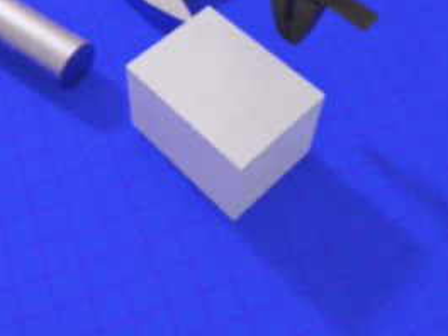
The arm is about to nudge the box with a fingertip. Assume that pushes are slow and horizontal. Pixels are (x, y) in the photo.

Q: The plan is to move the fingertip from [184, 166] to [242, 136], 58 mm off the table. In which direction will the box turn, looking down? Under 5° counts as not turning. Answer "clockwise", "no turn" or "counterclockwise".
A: counterclockwise
